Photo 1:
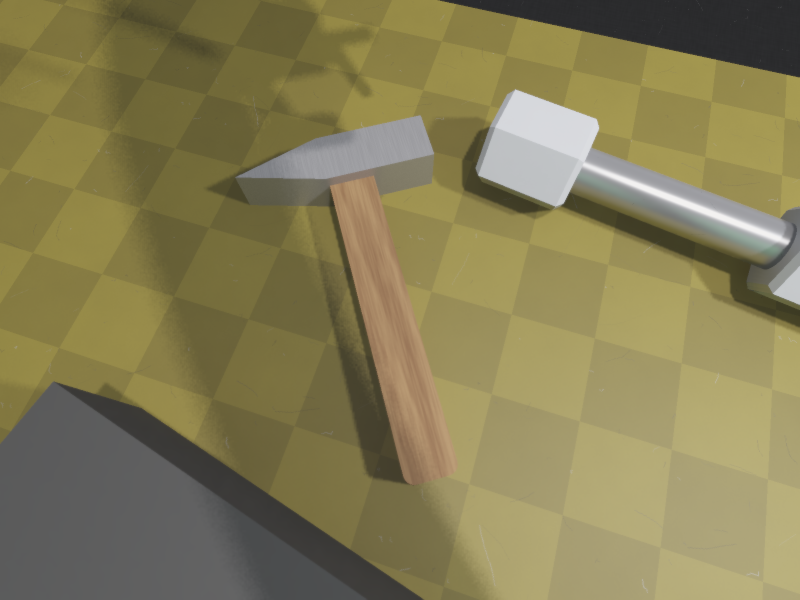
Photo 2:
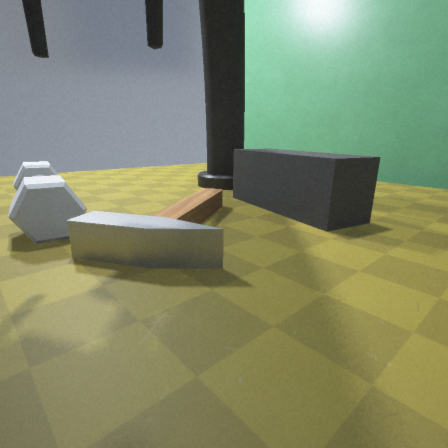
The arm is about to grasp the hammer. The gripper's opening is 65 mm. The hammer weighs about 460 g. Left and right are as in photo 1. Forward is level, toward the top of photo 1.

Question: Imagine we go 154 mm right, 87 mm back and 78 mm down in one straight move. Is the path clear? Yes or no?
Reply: Yes
